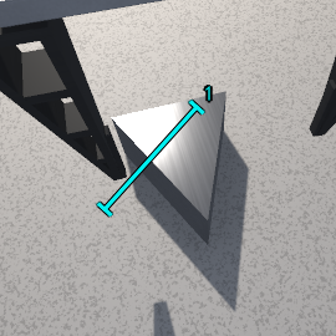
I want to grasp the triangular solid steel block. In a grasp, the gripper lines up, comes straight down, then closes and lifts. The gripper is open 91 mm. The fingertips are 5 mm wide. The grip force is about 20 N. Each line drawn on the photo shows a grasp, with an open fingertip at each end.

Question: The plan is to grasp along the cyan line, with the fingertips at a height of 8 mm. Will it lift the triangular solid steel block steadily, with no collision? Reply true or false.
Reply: false
